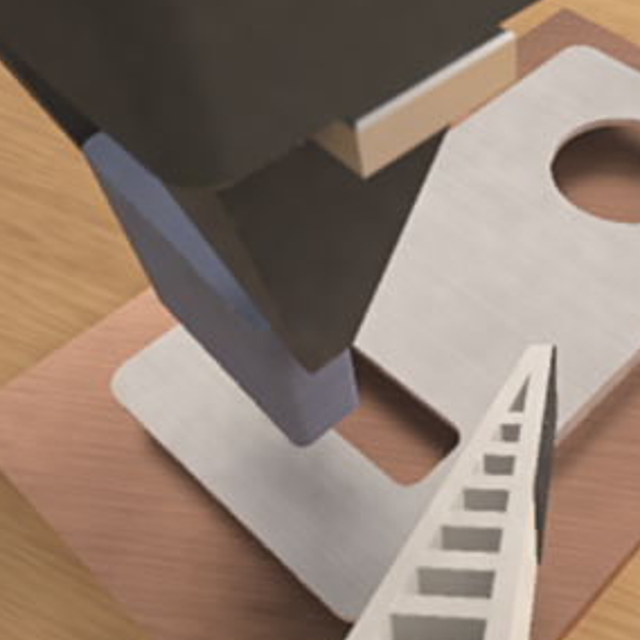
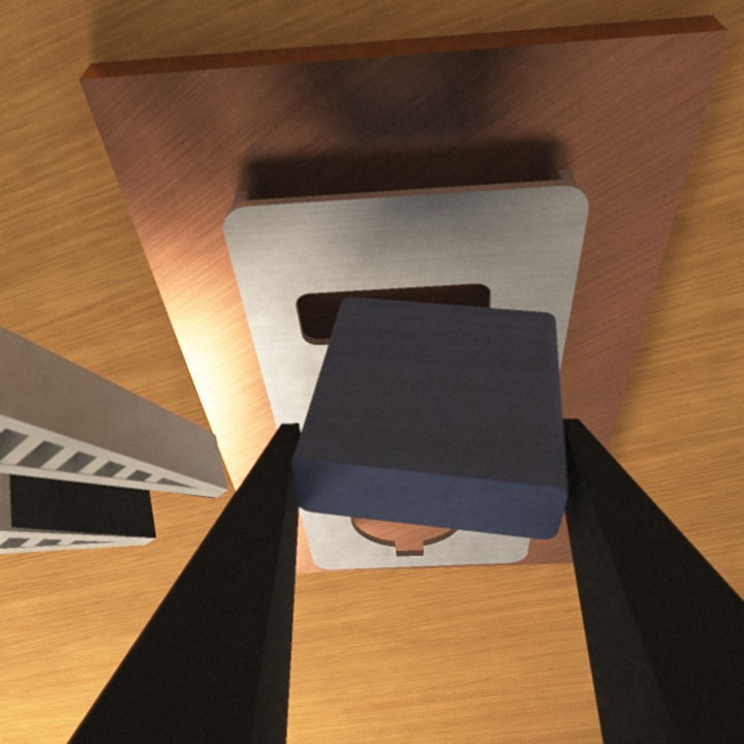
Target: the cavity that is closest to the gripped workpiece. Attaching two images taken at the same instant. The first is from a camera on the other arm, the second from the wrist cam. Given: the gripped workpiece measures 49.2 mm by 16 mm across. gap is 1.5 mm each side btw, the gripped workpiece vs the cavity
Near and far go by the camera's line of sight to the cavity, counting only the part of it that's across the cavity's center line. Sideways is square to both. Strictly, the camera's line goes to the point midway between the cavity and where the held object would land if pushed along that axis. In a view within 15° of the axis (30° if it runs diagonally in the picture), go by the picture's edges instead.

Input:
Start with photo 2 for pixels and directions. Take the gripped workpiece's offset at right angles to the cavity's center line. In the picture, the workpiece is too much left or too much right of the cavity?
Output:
Too much right

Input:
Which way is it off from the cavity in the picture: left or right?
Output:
Right

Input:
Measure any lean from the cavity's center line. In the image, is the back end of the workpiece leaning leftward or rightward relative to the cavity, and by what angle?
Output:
Leftward, 9°

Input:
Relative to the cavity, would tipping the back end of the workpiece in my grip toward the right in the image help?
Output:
Yes

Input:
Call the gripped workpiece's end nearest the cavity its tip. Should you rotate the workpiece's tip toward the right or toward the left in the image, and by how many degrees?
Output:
Toward the left, 9°

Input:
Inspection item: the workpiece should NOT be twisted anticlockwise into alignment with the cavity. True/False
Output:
False

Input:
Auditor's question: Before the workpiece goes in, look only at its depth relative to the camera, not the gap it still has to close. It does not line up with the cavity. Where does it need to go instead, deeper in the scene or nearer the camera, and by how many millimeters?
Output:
Deeper in the scene, 13 mm

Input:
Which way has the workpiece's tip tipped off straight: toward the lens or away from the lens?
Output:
Away from the lens, by 4°.
